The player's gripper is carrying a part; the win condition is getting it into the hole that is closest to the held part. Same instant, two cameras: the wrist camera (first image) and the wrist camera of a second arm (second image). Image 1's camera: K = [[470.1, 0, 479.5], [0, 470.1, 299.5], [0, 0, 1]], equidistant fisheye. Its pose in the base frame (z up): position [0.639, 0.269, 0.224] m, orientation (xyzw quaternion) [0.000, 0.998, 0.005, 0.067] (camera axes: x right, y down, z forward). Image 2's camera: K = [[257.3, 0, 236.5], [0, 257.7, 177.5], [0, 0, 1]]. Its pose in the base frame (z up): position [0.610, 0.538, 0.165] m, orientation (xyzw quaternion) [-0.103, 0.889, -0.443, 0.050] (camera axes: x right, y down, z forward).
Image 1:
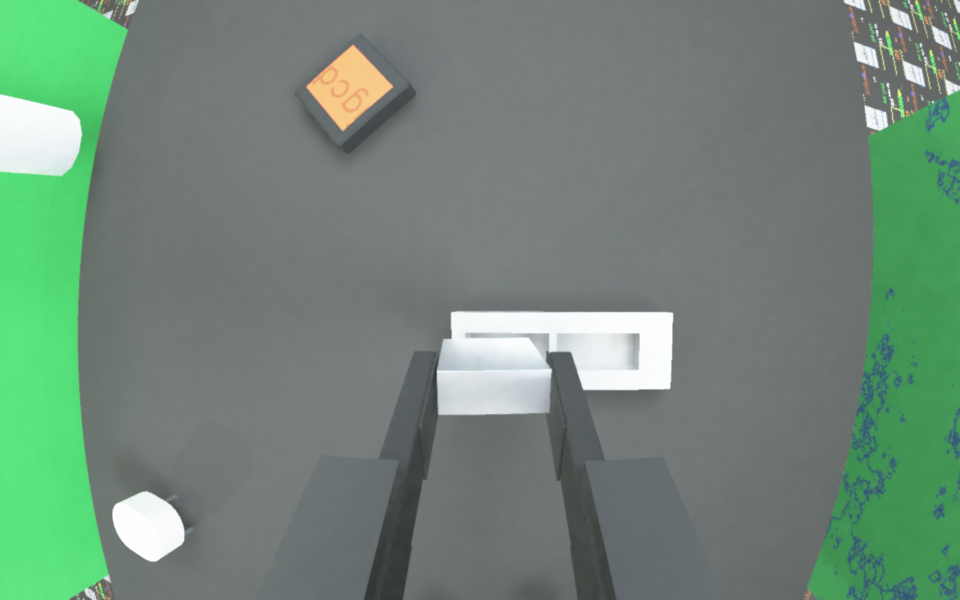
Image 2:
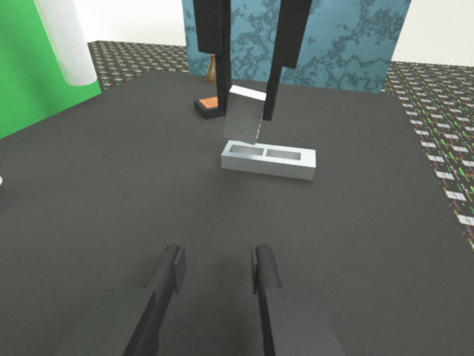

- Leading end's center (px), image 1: x=486, y=355
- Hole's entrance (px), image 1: x=507, y=351
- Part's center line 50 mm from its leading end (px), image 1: x=494, y=390
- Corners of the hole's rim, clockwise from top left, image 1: x=465, y=332, x=549, y=332, x=549, y=370, x=465, y=369
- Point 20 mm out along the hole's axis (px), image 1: x=503, y=357
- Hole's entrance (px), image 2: x=246, y=150
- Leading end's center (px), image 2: x=240, y=137
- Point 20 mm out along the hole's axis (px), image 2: x=247, y=133
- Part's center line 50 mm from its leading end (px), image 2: x=248, y=95
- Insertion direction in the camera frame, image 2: [0.00, 0.80, 0.60]
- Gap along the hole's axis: 14 mm
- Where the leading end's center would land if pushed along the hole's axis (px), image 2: x=240, y=149
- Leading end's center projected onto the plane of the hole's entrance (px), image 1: x=489, y=351

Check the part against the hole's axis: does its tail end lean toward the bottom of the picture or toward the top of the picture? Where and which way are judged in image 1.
Down

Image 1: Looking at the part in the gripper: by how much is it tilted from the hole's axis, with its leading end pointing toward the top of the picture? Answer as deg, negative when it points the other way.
5.5

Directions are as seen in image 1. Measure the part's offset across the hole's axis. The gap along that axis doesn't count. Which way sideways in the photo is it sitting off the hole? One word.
left

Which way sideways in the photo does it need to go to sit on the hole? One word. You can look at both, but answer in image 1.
right

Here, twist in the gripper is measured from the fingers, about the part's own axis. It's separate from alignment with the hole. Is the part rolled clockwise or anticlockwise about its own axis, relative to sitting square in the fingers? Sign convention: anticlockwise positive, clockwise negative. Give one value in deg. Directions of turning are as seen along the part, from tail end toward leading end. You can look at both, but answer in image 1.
0.0

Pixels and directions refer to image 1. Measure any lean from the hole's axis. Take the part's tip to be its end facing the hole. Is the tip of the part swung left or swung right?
It's swung left.

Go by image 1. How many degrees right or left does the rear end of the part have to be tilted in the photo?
9.8° left.
